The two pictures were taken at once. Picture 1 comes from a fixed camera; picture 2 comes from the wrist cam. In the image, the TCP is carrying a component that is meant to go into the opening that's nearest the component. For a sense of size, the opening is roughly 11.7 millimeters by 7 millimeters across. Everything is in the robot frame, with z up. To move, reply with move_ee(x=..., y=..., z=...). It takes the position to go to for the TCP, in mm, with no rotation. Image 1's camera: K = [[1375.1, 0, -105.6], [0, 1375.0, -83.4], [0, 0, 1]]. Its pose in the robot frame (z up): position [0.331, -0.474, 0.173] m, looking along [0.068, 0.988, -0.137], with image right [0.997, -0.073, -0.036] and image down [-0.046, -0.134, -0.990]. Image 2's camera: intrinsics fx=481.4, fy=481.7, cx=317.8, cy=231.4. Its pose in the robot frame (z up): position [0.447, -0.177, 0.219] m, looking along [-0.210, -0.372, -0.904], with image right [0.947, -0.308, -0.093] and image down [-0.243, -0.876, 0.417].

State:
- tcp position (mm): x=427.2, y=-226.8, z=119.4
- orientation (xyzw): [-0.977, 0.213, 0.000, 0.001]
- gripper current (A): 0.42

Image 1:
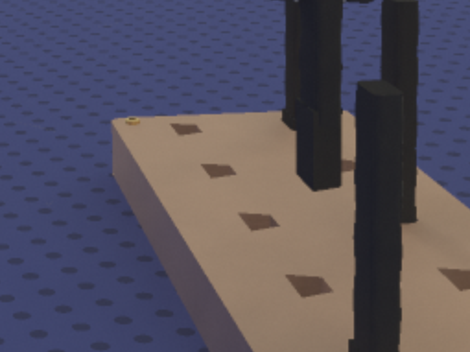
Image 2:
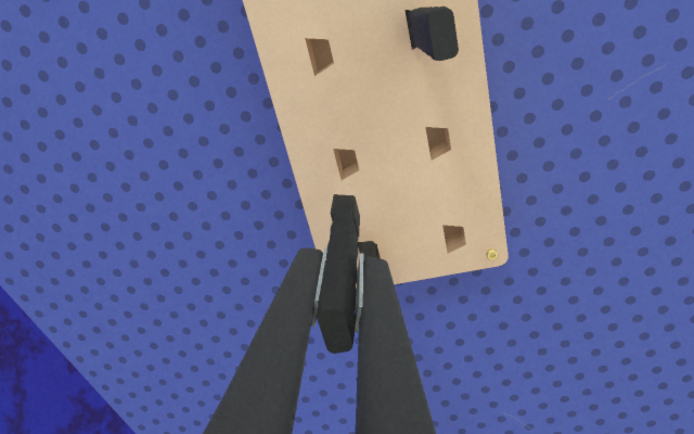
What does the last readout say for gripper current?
0.42 A

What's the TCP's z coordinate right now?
119.4

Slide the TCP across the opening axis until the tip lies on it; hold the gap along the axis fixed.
move_ee(x=428.1, y=-219.8, z=119.4)

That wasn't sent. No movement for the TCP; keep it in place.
move_ee(x=427.2, y=-226.8, z=119.4)
